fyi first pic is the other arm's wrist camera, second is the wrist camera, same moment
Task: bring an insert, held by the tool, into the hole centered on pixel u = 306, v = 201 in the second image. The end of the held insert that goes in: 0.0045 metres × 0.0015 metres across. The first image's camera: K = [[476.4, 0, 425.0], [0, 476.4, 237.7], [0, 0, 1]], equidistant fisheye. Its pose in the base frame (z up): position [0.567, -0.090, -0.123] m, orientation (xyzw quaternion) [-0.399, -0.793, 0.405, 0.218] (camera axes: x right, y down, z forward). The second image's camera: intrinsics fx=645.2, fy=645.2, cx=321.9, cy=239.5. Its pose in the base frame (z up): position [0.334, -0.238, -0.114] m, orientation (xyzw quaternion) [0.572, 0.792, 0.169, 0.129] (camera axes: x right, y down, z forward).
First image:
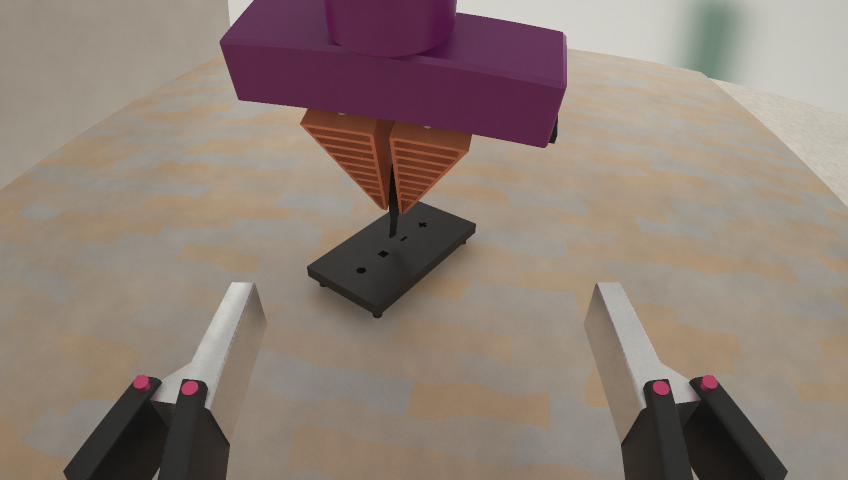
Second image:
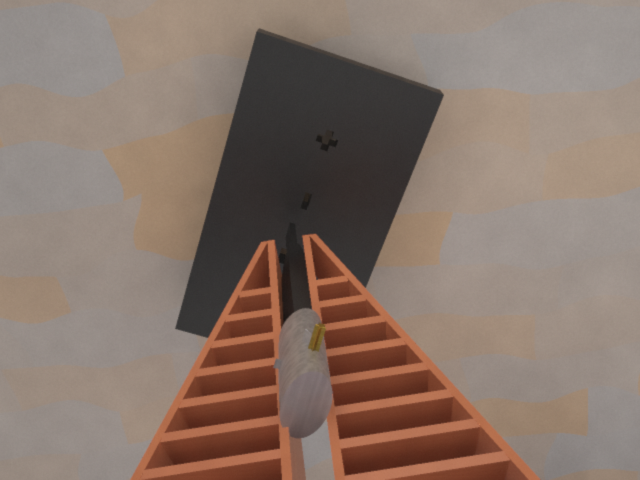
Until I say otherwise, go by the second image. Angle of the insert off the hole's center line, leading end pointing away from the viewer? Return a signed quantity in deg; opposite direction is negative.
1
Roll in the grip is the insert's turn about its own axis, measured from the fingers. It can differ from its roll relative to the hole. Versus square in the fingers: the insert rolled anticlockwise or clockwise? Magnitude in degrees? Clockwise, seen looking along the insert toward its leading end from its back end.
Clockwise, 23 deg
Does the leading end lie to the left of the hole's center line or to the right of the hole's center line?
Left
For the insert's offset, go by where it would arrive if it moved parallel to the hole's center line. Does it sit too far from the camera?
Yes.
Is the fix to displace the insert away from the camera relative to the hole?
No
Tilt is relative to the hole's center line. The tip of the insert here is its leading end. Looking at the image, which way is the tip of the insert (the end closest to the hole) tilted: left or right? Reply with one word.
left
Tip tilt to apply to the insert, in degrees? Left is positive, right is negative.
-5°
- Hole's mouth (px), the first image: [403, 238]
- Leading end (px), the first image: [392, 236]
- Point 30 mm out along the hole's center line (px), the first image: [403, 192]
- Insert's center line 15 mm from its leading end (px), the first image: [394, 213]
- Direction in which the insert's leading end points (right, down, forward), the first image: [-0.11, 0.80, 0.58]
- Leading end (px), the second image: [290, 230]
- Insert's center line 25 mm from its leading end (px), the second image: [294, 271]
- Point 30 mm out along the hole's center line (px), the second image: [301, 248]
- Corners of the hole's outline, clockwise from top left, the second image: [305, 192], [312, 194], [306, 210], [300, 208]
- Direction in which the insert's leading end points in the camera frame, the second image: [-0.08, -0.40, 0.91]
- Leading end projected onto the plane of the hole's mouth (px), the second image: [291, 223]
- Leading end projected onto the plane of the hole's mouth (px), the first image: [392, 243]
